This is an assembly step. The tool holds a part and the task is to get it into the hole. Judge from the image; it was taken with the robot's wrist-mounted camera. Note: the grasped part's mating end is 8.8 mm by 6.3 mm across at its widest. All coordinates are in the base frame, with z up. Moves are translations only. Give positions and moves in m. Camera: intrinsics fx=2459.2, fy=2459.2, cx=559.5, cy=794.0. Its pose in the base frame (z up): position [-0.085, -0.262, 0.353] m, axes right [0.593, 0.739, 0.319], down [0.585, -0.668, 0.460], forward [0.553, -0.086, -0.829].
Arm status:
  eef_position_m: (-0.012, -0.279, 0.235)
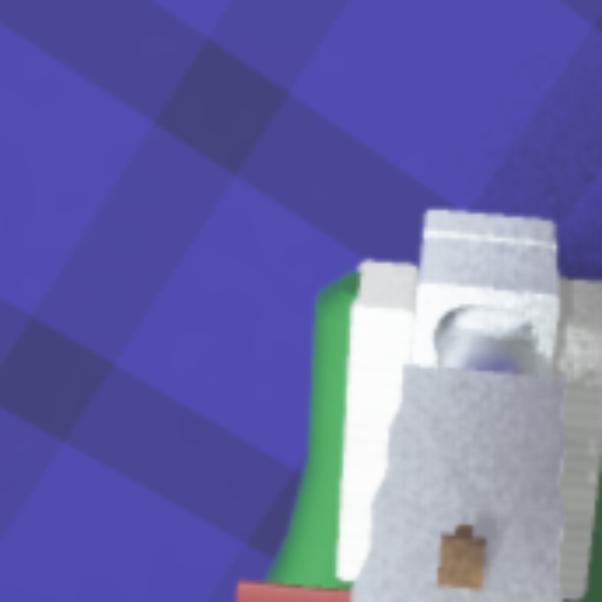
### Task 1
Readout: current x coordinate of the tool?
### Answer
-0.012
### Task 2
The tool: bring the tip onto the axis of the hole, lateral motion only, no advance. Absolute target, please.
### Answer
(-0.011, -0.280, 0.235)
